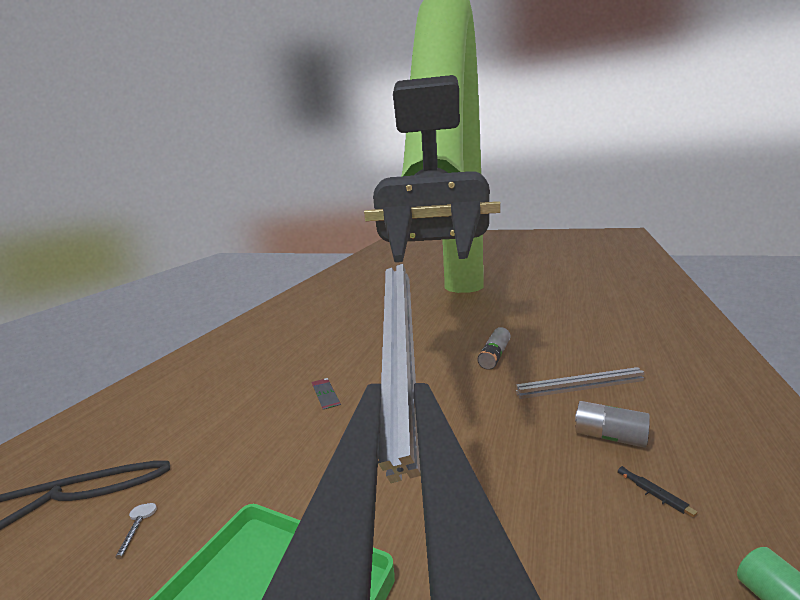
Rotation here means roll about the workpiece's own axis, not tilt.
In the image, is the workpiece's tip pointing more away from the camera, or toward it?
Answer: away
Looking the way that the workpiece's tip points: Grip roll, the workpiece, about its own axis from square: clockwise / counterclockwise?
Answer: counterclockwise
